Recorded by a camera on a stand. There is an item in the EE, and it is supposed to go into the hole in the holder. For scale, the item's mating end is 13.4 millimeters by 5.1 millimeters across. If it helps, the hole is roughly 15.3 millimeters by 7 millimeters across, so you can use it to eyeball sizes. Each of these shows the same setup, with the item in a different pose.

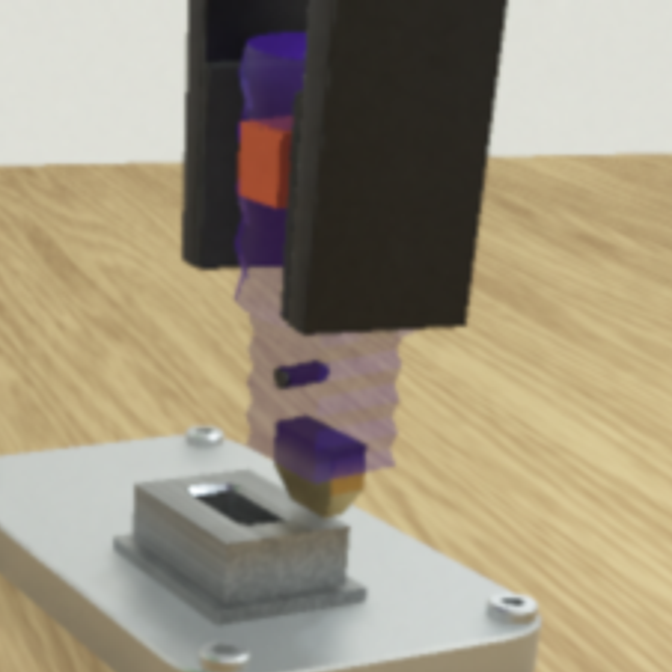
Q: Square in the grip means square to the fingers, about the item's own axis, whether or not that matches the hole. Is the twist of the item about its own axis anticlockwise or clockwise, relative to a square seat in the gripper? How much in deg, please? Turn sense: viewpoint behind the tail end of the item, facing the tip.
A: Anticlockwise, 12.0°

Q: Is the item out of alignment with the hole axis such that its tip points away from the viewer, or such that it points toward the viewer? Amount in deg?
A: Away, 3.3°
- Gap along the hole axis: 1.2 mm

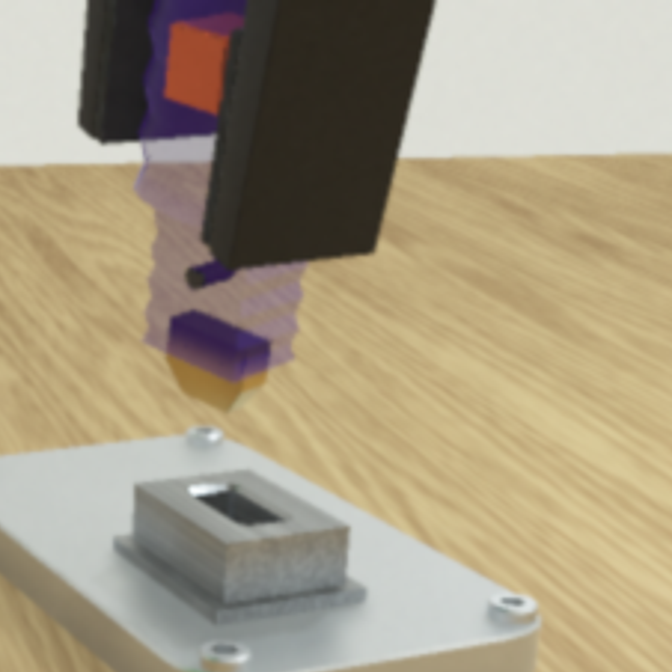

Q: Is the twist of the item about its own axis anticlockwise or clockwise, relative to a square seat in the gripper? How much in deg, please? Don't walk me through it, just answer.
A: Anticlockwise, 20.5°

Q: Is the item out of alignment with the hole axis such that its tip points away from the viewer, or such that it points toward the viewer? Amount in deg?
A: Away, 8.8°
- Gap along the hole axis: 11.9 mm
